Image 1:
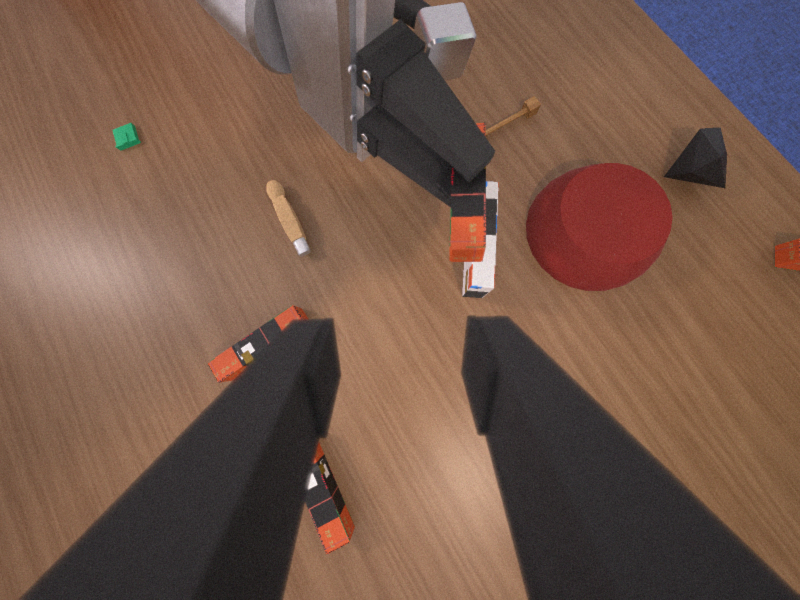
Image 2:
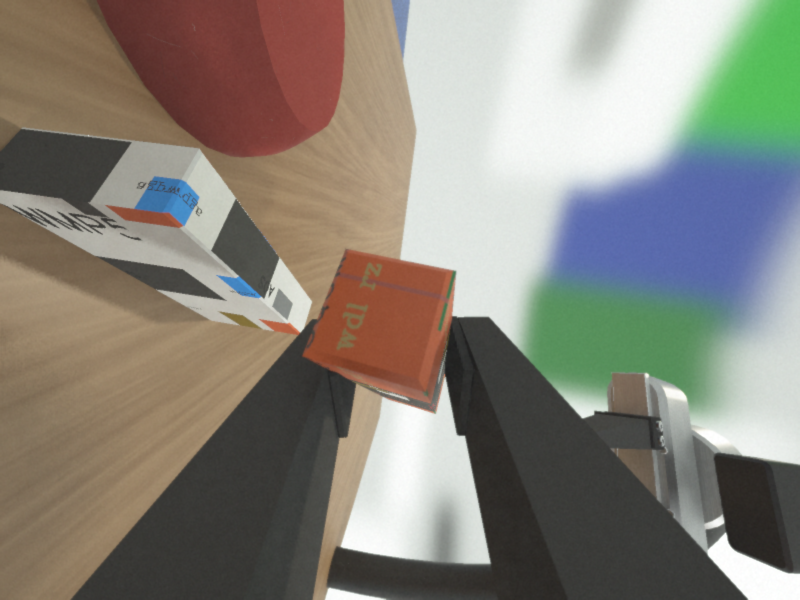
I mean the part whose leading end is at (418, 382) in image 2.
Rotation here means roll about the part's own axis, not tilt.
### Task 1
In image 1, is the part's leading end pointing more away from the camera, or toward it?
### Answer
Toward
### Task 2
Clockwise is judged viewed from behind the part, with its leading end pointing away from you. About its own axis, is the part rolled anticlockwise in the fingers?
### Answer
No
